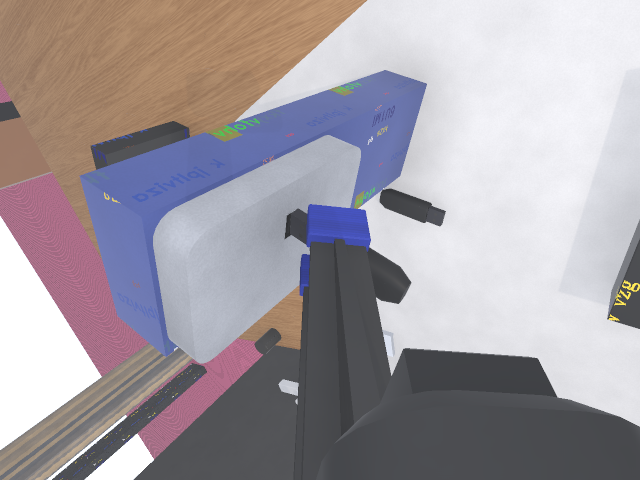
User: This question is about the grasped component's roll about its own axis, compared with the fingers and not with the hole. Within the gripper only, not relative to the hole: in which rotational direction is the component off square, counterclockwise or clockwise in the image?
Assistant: Counterclockwise
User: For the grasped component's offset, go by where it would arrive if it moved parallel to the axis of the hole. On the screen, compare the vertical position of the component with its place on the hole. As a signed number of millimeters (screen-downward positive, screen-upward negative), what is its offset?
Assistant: -2 mm
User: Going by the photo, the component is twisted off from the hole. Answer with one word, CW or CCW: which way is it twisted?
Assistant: CCW
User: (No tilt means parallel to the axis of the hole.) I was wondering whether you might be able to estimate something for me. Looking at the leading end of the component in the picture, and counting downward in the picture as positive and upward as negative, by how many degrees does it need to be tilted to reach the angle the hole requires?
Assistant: +4°
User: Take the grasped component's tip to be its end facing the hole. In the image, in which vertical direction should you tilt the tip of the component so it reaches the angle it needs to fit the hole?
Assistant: Down
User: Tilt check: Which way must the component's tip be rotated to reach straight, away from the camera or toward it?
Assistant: The tip must be rotated 4° away from the camera.
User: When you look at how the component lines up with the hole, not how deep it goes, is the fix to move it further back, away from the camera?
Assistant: Yes
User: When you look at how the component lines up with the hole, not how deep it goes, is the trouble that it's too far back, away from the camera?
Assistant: No
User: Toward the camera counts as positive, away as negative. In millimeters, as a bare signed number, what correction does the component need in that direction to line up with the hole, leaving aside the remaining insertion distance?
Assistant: -2
